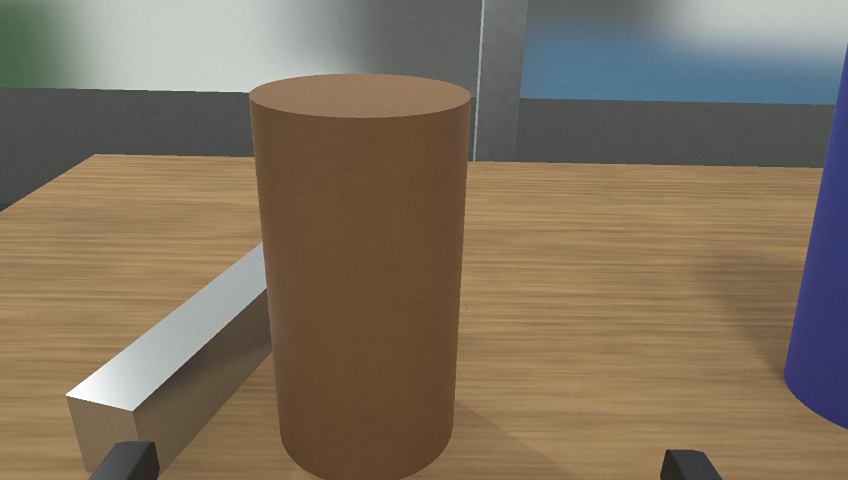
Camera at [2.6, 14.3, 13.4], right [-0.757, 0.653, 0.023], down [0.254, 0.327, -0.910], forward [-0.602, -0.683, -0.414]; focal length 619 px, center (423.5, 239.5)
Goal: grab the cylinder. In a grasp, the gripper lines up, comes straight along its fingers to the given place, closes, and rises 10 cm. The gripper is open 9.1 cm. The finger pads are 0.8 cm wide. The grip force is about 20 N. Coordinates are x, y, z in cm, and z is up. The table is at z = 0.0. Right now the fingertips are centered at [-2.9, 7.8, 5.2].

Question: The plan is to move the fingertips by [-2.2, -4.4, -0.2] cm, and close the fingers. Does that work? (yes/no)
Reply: no

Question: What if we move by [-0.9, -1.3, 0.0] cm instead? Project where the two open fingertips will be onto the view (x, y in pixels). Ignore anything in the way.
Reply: [182, 398] and [629, 405]

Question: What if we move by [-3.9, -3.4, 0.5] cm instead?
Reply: [263, 291] and [625, 298]

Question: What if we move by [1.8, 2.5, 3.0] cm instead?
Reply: [38, 451] and [829, 463]
